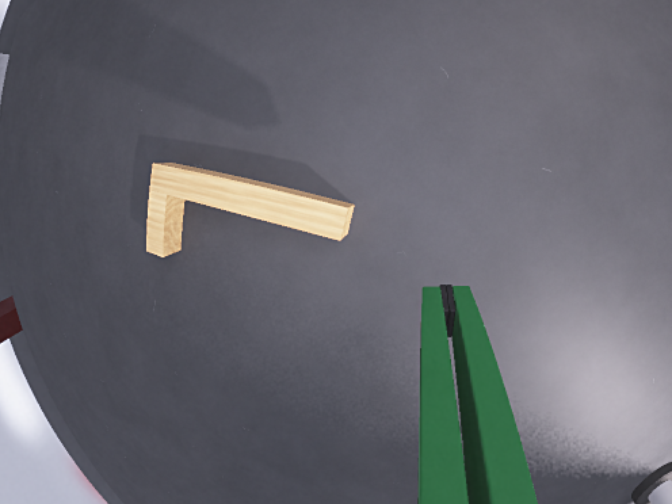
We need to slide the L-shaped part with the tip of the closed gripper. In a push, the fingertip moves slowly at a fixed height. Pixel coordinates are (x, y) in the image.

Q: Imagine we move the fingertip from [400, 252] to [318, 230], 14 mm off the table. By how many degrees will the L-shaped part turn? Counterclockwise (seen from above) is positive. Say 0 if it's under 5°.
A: 0
